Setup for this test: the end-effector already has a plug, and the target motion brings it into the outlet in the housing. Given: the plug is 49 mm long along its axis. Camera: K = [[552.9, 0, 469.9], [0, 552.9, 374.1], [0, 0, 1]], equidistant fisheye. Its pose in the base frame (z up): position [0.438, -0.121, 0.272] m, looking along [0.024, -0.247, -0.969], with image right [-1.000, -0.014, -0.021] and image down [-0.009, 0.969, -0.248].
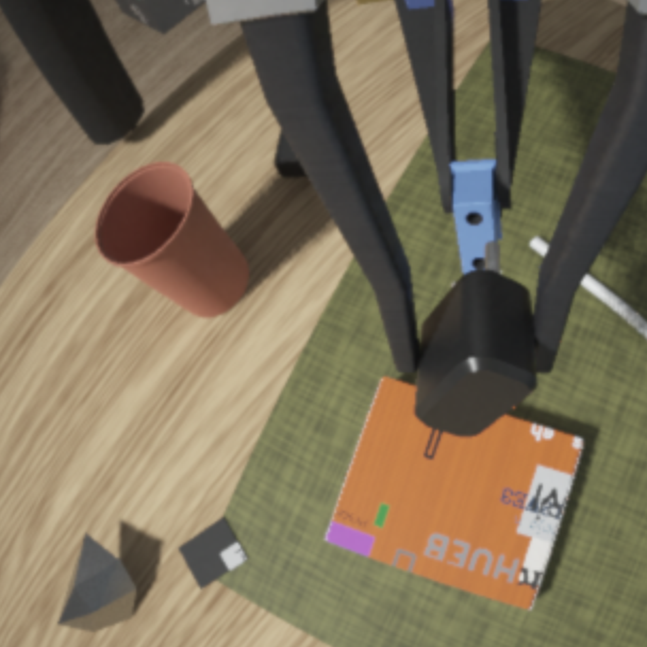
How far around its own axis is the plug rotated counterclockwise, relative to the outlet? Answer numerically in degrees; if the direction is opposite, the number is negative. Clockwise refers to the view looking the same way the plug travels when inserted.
-37

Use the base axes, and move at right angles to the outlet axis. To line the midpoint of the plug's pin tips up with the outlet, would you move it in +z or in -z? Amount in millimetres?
-z, 3.1 mm

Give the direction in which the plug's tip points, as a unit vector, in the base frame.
[0.01, -0.93, -0.37]

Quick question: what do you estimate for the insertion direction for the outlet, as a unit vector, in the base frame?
[0.00, -0.93, -0.36]

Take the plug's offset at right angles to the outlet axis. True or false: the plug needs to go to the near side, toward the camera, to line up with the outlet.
False

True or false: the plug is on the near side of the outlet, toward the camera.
True

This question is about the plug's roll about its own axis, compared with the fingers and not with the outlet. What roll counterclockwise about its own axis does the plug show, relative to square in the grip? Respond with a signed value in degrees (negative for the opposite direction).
-31

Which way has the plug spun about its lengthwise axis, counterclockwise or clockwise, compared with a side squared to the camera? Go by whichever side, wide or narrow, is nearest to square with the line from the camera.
Clockwise

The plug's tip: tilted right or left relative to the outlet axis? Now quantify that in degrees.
Left, 1°

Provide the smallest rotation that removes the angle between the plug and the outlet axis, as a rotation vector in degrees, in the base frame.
[0, 0, 0]
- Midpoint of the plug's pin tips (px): (474, 265)
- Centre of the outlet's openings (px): (477, 241)
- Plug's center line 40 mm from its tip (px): (473, 375)
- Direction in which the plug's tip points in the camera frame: [0.01, -0.81, 0.59]
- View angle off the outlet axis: 41°
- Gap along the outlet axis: 14.9 mm
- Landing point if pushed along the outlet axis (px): (475, 233)
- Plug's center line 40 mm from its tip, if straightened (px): (472, 375)
